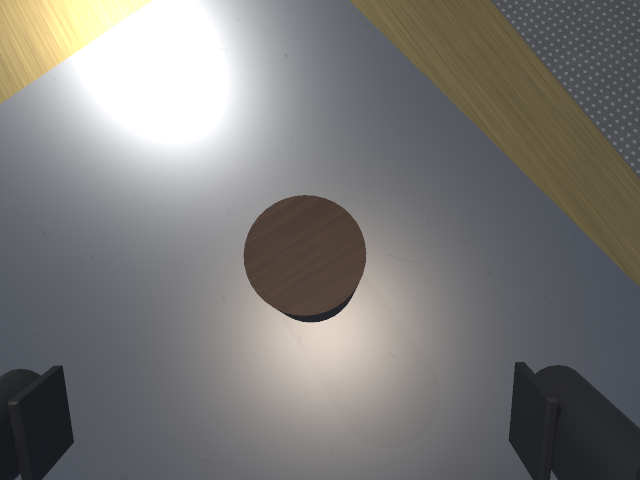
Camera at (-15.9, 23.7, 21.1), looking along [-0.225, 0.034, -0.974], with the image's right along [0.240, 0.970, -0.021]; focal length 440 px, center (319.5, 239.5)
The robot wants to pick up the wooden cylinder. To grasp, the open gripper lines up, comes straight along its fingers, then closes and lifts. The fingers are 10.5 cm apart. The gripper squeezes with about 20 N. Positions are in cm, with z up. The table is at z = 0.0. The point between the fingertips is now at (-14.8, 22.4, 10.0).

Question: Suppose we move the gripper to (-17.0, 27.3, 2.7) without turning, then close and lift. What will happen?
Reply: A finger hits the wooden cylinder on the way in.
